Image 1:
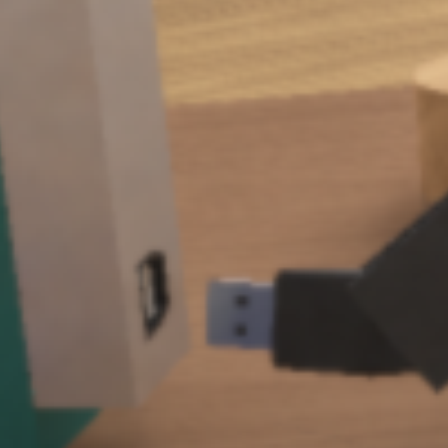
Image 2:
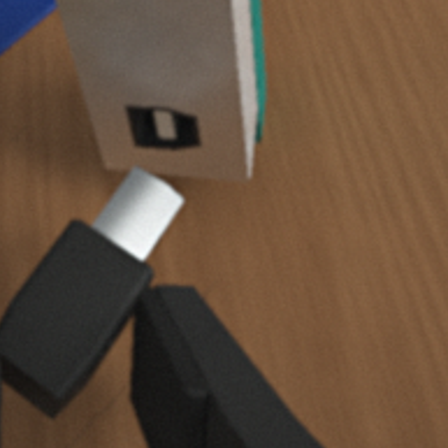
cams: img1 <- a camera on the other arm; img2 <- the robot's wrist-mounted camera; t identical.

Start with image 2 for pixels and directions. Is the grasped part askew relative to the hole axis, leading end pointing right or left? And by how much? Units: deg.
Right, 21 degrees
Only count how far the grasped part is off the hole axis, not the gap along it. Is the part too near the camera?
No
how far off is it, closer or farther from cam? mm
farther, 2.6 mm
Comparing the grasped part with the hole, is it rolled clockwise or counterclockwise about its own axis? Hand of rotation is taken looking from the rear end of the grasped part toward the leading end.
Clockwise
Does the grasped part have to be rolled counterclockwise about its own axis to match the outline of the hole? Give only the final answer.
Yes
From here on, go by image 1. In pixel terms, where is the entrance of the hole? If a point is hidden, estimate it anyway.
(154, 290)
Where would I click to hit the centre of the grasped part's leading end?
(224, 311)
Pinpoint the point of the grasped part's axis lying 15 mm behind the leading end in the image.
(320, 319)
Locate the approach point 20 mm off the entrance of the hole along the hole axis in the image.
(309, 291)
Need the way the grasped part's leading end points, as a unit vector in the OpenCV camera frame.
[-0.86, -0.04, 0.50]
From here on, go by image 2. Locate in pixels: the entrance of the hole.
(163, 129)
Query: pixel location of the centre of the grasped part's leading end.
(155, 192)
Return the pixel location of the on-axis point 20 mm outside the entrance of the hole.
(140, 256)
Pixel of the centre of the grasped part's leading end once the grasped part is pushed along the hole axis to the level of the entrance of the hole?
(164, 140)
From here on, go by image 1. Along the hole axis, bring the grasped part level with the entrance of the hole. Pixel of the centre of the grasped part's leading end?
(156, 311)
